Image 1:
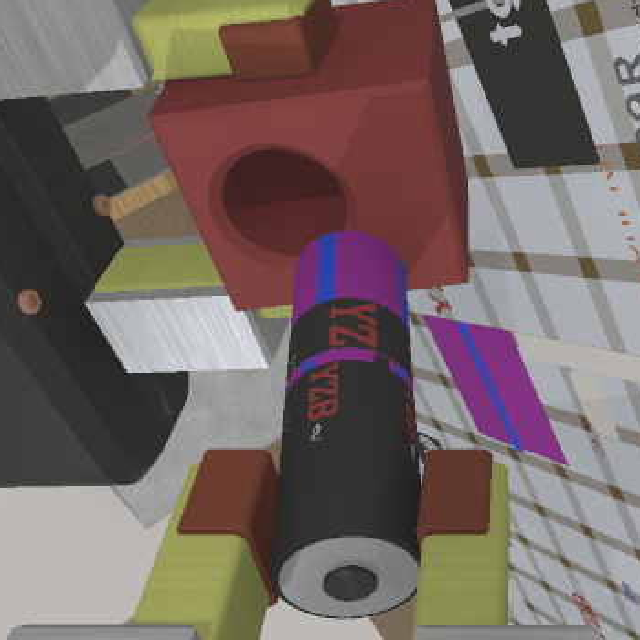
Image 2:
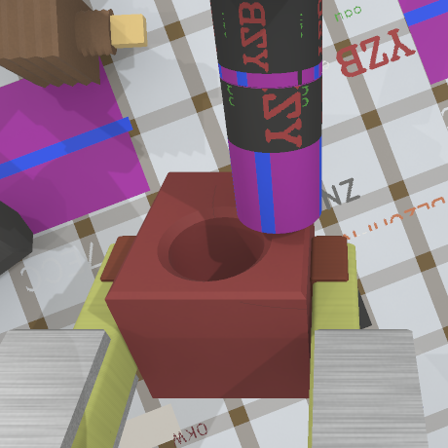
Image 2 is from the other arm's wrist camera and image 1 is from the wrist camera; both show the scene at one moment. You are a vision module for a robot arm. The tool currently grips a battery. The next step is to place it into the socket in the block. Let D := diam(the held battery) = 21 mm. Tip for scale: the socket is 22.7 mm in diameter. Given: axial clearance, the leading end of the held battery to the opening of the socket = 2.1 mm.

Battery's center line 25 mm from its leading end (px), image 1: (350, 361)
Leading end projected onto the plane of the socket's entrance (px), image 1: (351, 269)
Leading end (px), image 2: (279, 210)
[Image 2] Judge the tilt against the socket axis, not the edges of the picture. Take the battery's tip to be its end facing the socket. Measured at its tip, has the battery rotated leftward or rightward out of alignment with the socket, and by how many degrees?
Leftward, 2°
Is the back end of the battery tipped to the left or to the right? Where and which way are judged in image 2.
right
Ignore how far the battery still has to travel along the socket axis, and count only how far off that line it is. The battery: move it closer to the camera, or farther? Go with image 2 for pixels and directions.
Closer
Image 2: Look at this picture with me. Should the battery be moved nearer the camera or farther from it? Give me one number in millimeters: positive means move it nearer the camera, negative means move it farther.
+5.3 mm
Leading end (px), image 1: (350, 276)
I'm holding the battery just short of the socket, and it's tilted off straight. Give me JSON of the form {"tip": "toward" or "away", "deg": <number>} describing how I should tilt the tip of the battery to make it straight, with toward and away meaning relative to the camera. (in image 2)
{"tip": "away", "deg": 5}
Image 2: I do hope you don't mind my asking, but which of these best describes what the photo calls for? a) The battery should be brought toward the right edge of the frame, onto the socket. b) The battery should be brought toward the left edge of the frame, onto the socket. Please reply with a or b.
b
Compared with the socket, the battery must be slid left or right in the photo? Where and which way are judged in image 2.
Left
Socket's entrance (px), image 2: (215, 240)
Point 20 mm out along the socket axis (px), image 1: (266, 275)
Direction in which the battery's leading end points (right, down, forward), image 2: [-0.01, 0.82, 0.57]
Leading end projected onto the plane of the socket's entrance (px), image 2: (280, 217)
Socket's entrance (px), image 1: (283, 210)
